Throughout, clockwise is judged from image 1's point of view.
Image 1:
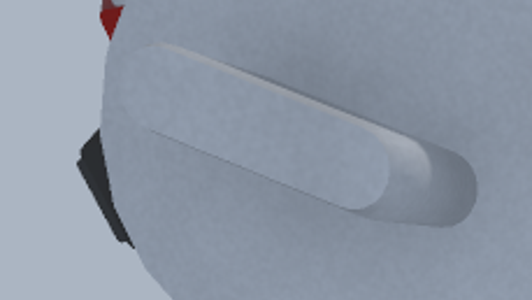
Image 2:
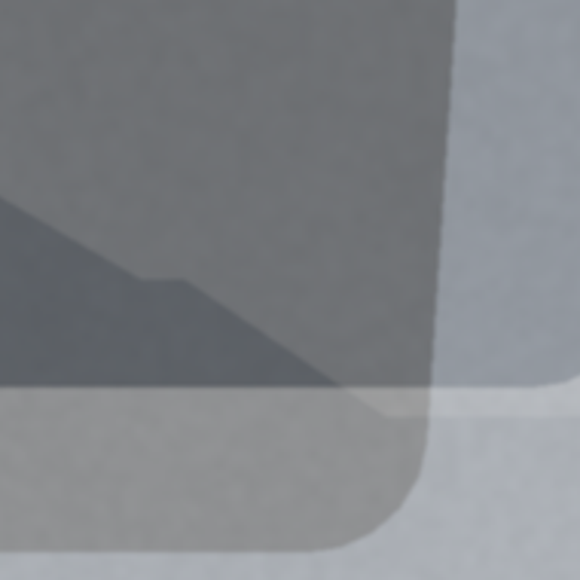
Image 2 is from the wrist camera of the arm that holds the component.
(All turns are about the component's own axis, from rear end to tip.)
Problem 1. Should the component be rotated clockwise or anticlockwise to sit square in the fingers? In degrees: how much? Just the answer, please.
27° anticlockwise
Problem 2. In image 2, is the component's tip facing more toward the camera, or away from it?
away
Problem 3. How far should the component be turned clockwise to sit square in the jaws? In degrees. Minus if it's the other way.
-27
